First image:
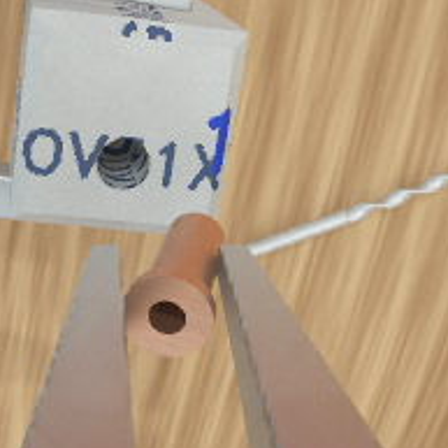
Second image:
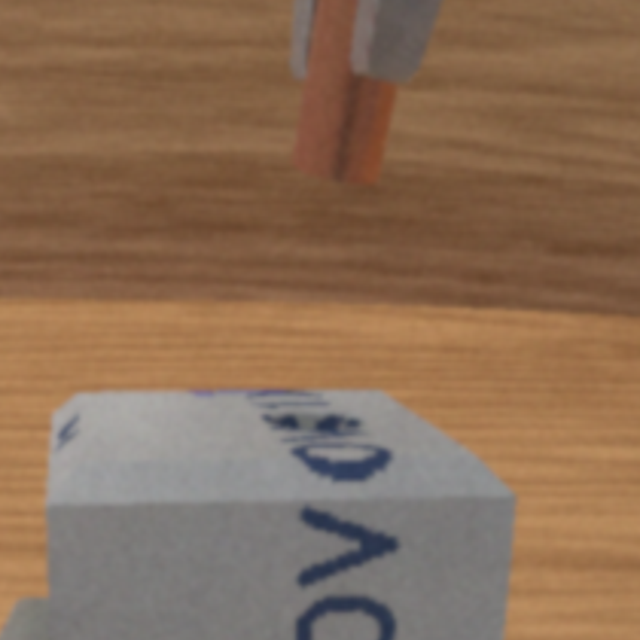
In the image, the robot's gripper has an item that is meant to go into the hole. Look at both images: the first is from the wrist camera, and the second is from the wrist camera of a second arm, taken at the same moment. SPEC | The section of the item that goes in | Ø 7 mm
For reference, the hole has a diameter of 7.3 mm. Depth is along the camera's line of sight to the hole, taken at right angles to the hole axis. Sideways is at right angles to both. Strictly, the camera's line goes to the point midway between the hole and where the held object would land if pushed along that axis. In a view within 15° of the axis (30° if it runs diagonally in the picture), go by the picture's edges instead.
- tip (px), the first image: (196, 239)
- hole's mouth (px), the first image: (123, 165)
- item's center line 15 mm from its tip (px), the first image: (173, 301)
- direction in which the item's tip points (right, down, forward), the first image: [0.30, -0.35, 0.89]
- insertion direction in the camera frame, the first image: [-0.03, -0.29, 0.96]
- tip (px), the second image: (335, 168)
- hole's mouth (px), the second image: (317, 419)
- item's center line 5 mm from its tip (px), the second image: (346, 108)
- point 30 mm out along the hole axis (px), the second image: (320, 8)
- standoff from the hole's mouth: 18.5 mm
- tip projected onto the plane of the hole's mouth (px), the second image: (331, 401)
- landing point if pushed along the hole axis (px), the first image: (172, 188)
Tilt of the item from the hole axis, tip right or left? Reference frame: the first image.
right
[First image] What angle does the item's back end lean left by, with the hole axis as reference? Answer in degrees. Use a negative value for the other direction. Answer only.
19
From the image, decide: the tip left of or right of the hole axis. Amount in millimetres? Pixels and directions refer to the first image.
right, 4.8 mm
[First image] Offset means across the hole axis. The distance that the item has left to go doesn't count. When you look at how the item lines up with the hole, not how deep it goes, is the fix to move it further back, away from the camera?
No
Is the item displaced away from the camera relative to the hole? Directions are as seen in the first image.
Yes
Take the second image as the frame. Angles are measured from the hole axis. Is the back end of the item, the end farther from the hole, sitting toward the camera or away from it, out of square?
Toward the camera
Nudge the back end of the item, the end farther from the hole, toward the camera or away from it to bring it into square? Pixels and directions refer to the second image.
Away from it
